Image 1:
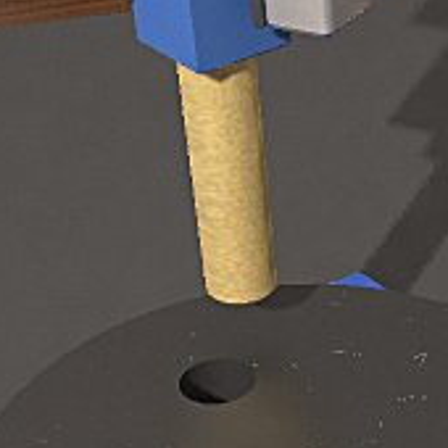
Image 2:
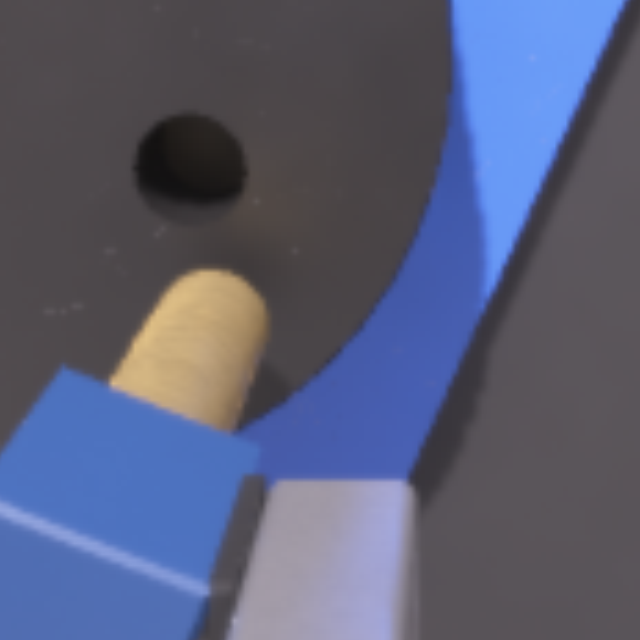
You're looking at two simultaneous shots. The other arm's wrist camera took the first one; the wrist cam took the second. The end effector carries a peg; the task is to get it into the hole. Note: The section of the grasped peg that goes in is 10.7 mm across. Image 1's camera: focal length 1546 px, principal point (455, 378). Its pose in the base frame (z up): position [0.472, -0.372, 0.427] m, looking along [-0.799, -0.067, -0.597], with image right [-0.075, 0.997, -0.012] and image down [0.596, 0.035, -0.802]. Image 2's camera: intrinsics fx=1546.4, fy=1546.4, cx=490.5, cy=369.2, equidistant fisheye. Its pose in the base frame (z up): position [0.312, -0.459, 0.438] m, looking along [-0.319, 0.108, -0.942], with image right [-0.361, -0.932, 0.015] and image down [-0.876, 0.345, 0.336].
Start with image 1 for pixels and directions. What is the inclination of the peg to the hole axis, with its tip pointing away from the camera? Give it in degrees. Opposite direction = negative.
0.0
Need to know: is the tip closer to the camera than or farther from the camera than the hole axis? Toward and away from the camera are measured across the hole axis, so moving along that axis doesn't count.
farther
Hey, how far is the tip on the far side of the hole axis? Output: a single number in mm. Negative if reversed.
12.3
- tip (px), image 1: (242, 288)
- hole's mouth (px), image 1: (217, 381)
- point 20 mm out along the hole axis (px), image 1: (202, 266)
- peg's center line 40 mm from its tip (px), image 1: (214, 40)
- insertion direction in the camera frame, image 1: [0.01, 0.80, 0.60]
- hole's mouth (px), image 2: (190, 170)
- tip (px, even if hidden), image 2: (214, 322)
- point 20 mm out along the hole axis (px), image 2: (149, 220)
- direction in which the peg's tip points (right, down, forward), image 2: [-0.02, -0.34, 0.94]
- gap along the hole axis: 7.8 mm
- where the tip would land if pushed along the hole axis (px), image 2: (226, 298)
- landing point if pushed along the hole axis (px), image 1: (247, 330)
